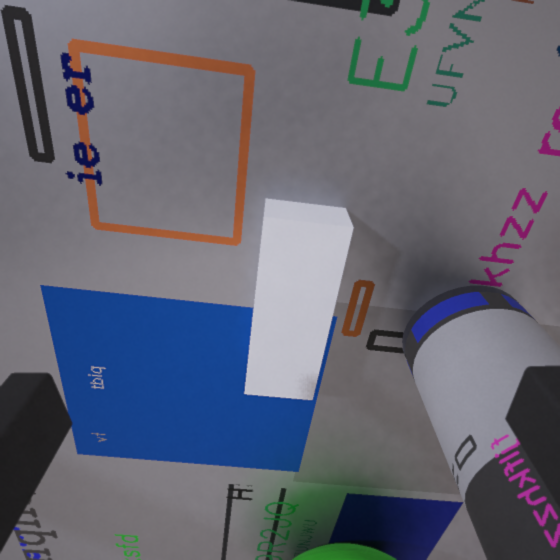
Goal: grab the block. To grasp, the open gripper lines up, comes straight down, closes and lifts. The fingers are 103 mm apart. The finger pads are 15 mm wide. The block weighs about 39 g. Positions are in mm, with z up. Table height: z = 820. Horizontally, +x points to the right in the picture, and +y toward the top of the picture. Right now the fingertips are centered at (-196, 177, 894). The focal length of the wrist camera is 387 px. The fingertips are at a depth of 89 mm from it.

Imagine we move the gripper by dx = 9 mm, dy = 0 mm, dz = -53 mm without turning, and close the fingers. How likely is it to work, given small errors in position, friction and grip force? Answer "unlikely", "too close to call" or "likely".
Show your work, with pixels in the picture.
Open fingertips: (163, 282) and (460, 277)
Their height above the table: 21 mm
Way in: clear.
Between the pads: nothing. They close 2 mm short of it.
Answer: unlikely

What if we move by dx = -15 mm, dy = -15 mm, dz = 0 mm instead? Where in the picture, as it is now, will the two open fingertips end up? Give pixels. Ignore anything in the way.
(20, 440) and (434, 435)

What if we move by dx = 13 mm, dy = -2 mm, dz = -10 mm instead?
(134, 375) and (541, 370)

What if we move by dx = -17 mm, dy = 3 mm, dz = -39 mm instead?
(65, 295) and (395, 290)

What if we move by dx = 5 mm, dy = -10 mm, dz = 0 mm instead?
(96, 428) and (521, 424)
